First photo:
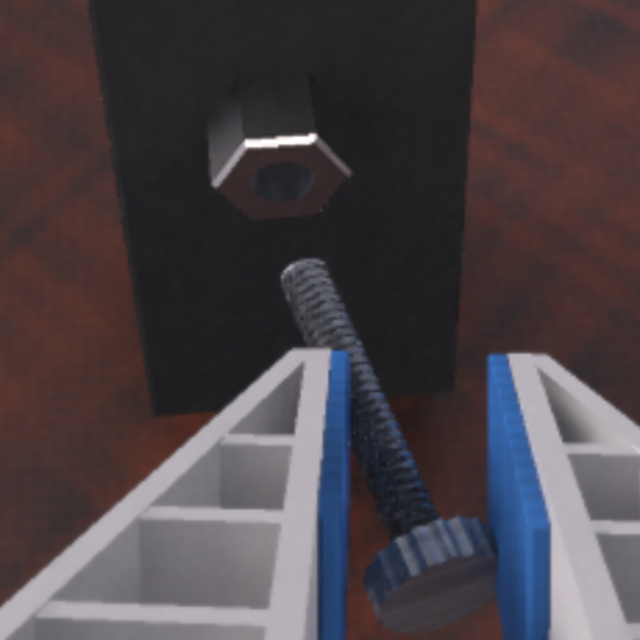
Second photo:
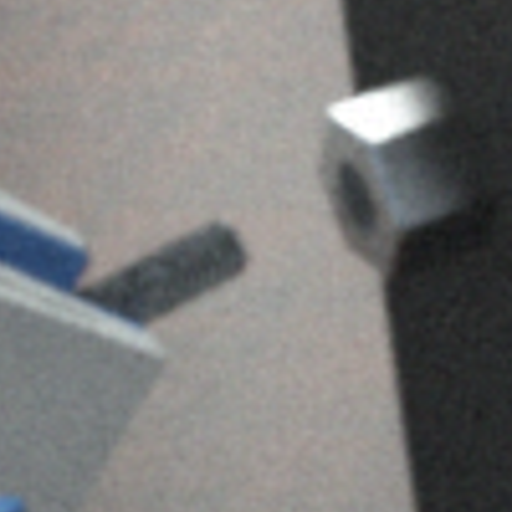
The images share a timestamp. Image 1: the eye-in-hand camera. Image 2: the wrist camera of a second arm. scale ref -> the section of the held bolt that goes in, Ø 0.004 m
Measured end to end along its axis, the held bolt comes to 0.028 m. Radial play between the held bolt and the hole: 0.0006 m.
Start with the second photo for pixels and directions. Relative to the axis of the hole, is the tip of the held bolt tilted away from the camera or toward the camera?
away
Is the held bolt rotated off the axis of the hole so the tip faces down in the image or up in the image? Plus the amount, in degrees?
up, 7°
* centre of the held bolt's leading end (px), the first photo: (302, 273)
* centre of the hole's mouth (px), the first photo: (282, 182)
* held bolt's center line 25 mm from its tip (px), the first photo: (426, 554)
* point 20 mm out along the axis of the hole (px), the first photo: (306, 391)
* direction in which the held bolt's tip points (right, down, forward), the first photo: [-0.30, -0.64, 0.71]
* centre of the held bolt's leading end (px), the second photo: (228, 245)
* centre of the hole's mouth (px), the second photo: (356, 198)
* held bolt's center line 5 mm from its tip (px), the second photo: (168, 278)
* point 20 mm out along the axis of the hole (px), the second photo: (76, 302)
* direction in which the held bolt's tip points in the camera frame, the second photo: [0.72, -0.32, 0.61]
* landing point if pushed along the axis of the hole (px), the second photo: (361, 196)
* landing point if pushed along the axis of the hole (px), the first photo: (291, 178)
